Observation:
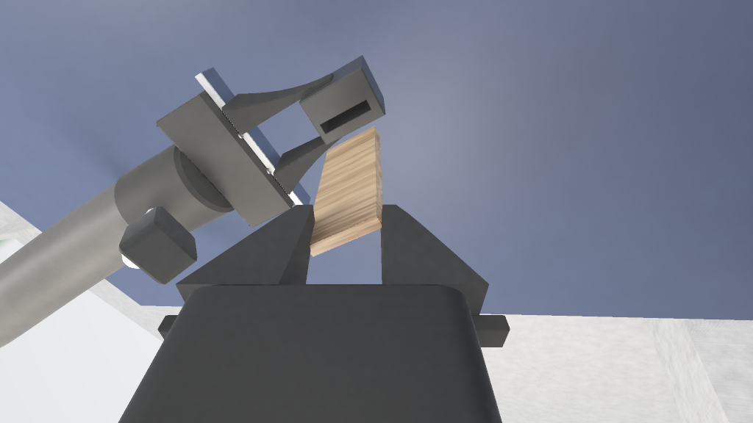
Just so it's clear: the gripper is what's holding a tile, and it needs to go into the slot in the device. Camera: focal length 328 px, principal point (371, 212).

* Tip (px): (353, 142)
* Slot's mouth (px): (345, 117)
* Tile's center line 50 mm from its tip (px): (349, 181)
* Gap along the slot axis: 20.3 mm
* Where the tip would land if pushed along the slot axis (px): (354, 131)
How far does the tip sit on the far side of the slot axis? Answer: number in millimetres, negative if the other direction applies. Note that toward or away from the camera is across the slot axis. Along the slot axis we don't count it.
9.3
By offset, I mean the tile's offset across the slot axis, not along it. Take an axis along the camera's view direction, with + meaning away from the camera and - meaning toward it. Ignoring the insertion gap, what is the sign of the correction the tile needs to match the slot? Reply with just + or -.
-
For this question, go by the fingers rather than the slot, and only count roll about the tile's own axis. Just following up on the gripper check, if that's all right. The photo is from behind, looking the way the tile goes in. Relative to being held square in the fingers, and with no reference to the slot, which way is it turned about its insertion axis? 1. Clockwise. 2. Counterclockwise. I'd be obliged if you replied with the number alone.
2
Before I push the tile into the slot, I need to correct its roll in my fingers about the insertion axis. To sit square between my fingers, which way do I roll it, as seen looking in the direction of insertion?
Clockwise
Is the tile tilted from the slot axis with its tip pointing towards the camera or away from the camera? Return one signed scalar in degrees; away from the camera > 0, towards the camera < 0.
-2
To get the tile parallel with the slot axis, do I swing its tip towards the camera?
No
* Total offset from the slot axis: 12.0 mm
